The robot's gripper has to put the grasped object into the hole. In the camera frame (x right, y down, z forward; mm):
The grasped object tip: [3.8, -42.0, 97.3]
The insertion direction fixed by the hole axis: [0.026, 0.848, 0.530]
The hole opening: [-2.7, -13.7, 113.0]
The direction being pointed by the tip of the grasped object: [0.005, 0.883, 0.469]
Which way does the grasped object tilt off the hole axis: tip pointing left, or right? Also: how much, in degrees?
left, 1.2 degrees

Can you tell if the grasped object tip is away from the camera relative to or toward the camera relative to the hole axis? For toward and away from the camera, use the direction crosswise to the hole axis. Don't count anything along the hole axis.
away

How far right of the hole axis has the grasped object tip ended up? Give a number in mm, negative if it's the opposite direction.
7.4

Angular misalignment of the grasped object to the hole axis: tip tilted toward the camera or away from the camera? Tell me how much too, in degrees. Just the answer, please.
toward, 4.0 degrees
